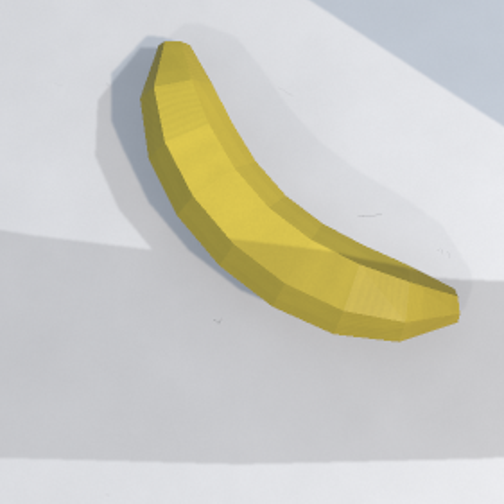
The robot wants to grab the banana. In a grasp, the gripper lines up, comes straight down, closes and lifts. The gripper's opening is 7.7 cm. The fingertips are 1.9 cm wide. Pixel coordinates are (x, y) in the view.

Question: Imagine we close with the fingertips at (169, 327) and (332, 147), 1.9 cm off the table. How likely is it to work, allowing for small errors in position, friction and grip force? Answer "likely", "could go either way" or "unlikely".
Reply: could go either way
